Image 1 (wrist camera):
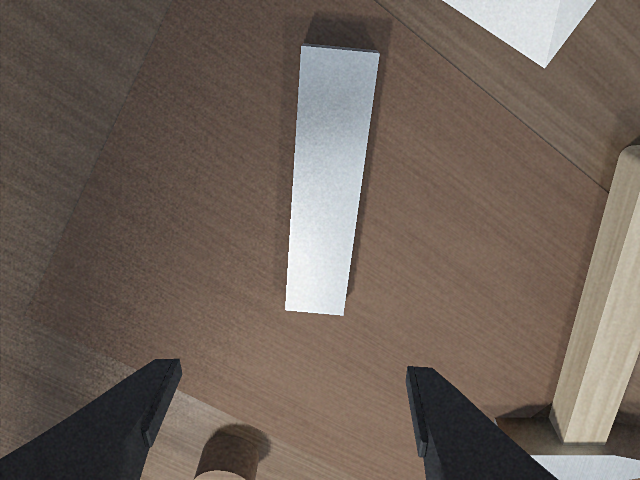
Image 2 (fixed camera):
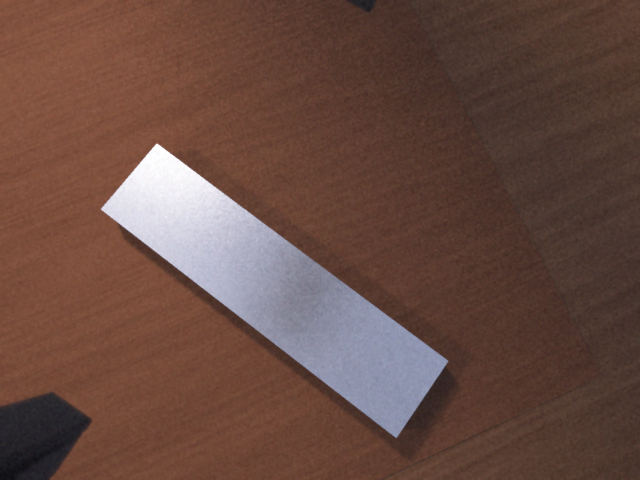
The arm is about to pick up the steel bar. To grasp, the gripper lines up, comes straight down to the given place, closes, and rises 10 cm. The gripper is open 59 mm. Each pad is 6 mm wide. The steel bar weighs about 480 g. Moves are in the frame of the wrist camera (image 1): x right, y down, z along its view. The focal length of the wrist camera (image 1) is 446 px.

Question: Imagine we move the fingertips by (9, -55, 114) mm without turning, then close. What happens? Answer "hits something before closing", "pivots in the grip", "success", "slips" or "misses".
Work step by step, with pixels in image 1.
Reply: Open fingertips: (266, 197) and (379, 199)
Their height above the table: 6 mm
Way in: clear.
The fingers overlap it by 7 mm from their tips.
Width at the pads: 33 mm
Once gripped, the pads press on it about 5° from head-on.
Weight: about 480 g
Center of mass: (325, 196), 2 mm horizontally from the middle of where it's gripped
The pads can hold that.
Answer: success
